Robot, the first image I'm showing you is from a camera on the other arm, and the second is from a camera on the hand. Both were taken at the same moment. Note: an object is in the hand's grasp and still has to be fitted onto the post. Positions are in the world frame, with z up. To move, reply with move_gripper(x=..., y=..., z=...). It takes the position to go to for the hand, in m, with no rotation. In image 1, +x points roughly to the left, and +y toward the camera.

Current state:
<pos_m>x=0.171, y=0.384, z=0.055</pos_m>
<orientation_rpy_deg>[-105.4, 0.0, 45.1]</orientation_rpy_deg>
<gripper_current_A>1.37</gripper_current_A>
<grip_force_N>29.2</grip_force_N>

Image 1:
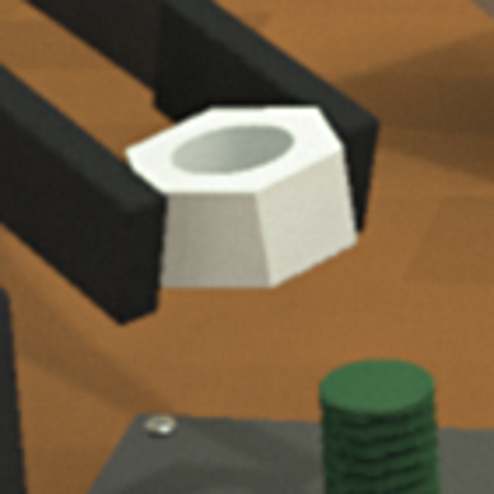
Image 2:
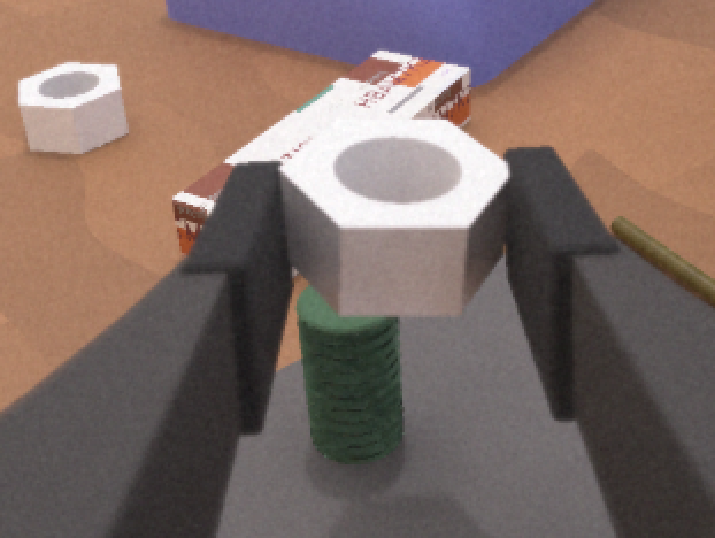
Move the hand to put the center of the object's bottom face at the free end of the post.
move_gripper(x=0.155, y=0.389, z=0.037)
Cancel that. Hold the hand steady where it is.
move_gripper(x=0.171, y=0.384, z=0.055)
